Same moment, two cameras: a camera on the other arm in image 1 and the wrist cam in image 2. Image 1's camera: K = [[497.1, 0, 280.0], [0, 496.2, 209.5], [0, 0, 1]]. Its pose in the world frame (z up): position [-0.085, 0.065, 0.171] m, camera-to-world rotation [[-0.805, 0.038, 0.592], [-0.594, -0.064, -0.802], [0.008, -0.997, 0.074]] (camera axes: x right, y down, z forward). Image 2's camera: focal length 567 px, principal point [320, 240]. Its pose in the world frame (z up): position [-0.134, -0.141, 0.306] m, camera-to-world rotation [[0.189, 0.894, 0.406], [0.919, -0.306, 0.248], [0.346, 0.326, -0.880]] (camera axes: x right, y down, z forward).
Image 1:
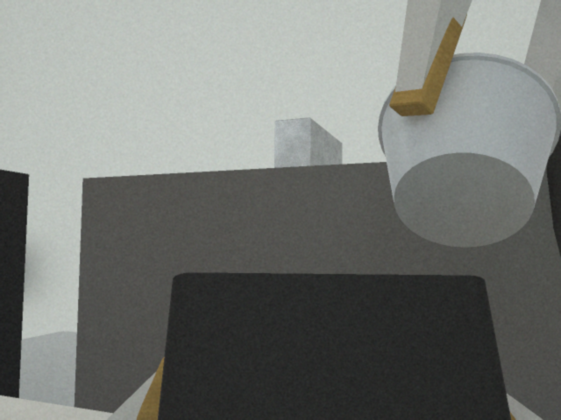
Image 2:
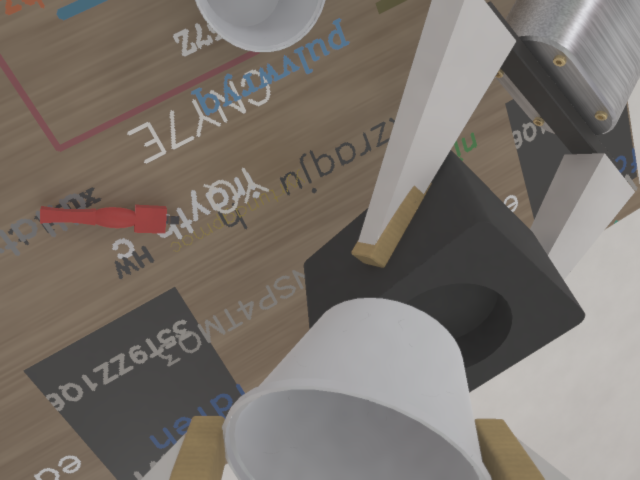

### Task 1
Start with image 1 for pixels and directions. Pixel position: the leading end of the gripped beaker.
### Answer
[460, 204]
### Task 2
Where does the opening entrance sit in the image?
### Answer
[321, 320]
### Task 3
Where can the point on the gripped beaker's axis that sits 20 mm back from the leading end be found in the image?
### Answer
[462, 163]
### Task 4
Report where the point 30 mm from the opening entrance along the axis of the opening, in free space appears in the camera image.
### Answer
[318, 223]
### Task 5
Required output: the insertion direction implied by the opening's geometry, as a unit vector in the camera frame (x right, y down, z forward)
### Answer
[0.00, 0.89, -0.45]
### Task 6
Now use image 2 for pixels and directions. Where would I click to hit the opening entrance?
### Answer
[449, 331]
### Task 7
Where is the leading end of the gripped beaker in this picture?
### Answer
[385, 356]
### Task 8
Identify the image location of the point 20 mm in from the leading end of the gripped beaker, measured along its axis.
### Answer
[368, 414]
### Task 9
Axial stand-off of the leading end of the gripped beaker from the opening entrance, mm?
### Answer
38 mm
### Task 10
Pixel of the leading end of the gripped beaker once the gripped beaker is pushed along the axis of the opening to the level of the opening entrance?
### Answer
[365, 268]
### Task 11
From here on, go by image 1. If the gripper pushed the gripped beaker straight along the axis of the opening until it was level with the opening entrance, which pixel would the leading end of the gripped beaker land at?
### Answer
[481, 321]
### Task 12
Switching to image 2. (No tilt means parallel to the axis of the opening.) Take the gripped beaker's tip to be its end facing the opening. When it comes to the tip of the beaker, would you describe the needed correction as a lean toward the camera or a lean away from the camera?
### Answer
Toward
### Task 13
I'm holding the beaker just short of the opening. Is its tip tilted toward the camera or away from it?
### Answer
Away from the camera.
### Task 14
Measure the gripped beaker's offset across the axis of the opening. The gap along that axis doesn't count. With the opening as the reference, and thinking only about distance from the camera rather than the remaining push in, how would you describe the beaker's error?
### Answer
Closer to the camera than the target
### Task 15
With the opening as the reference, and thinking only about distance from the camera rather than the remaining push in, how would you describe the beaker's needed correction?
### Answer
Further from the camera
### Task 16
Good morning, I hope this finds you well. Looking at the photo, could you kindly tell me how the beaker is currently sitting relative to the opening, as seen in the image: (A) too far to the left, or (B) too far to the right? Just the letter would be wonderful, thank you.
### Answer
A
